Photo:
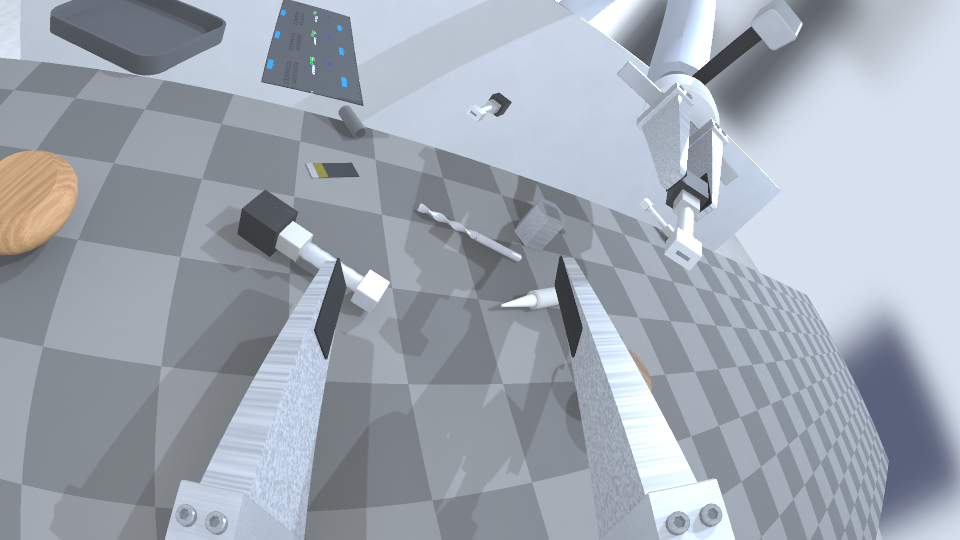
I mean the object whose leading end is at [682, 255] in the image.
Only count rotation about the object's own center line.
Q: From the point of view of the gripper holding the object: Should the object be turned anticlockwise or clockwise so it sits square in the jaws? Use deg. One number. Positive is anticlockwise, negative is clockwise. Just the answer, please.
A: +16
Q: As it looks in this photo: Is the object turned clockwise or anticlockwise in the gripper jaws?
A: anticlockwise
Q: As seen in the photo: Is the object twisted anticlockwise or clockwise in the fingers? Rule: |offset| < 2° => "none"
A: anticlockwise
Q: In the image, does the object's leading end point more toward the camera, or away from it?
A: toward
